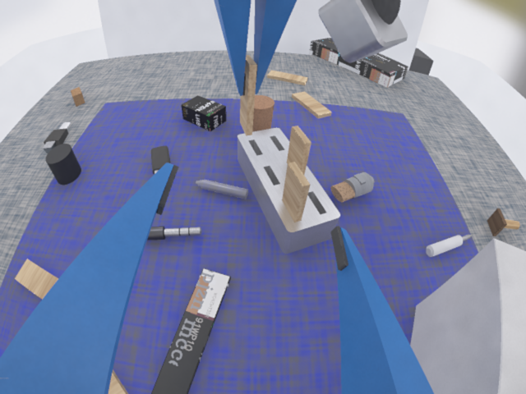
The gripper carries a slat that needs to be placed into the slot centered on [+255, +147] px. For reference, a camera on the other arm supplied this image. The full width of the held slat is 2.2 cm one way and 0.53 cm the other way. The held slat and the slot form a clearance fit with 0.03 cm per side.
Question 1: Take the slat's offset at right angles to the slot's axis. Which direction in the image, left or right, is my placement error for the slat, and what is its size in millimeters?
Left, 8.8 mm
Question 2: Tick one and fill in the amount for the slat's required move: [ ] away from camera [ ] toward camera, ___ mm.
Away from camera, 2.8 mm
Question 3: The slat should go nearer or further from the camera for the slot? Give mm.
Further, 2.8 mm.
